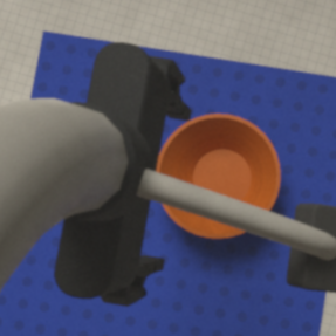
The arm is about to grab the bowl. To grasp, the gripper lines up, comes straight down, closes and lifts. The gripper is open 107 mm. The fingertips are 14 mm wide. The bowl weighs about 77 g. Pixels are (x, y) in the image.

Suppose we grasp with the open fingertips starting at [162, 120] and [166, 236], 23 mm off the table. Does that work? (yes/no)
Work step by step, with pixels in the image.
Way in: clear.
The fingers overlap it by 15 mm from their tips.
They meet a corner or a slope.
That's too steep for friction to hold.
Answer: no
